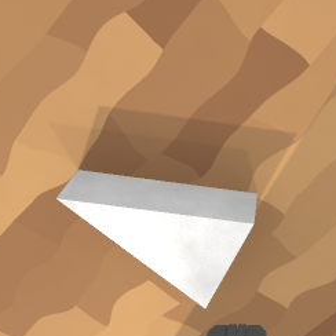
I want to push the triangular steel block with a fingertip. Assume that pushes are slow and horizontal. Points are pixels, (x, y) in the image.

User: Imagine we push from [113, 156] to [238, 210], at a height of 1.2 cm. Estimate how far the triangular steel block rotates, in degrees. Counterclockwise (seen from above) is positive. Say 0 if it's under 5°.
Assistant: -10
